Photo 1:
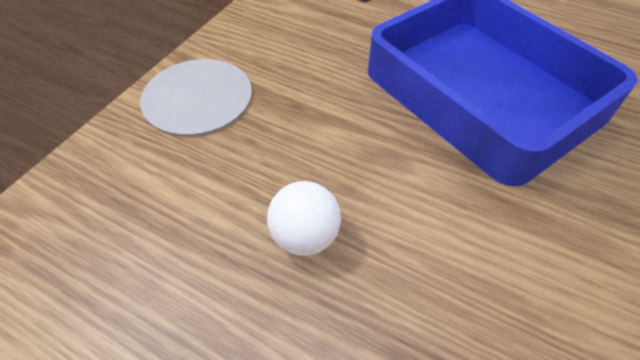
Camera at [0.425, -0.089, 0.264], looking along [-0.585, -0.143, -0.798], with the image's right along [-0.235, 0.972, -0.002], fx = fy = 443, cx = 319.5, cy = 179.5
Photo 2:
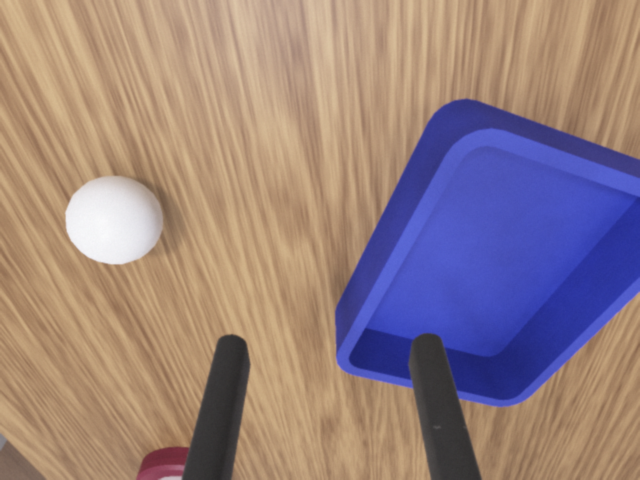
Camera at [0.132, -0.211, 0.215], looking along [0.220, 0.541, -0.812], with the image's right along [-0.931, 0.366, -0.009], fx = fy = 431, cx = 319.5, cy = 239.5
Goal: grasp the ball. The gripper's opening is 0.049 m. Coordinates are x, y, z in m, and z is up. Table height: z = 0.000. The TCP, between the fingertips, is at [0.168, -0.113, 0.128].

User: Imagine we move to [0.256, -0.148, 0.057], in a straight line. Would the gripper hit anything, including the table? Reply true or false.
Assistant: false

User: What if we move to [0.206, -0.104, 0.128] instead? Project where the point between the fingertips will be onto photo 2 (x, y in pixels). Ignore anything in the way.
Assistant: [232, 393]

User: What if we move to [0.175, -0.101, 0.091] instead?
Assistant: [323, 298]

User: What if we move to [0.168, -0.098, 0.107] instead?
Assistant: [343, 331]
